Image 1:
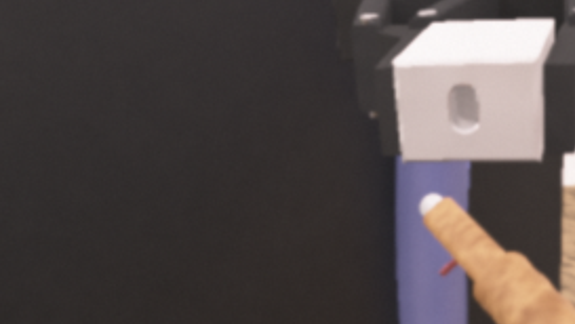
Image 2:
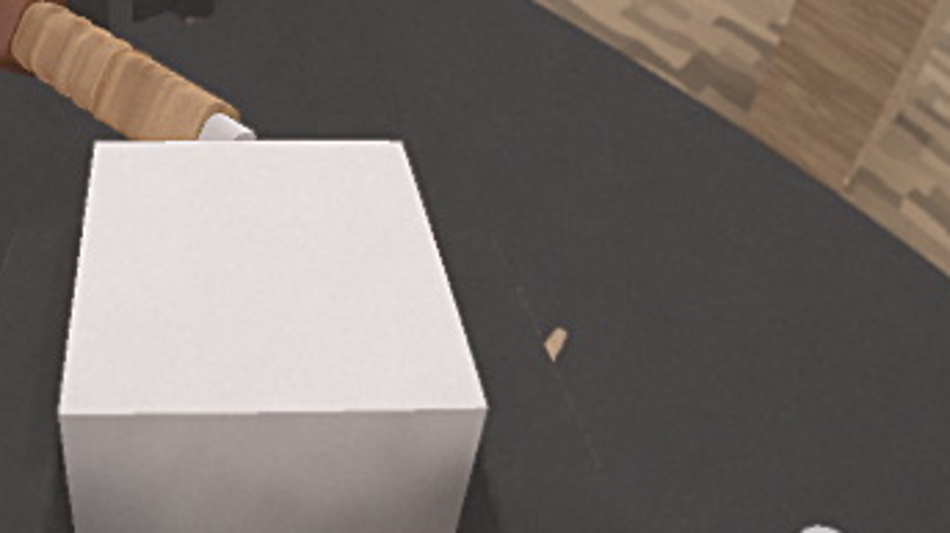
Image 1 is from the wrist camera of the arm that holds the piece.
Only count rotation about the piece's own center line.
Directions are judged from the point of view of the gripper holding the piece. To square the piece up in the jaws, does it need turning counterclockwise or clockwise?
clockwise
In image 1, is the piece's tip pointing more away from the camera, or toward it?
away
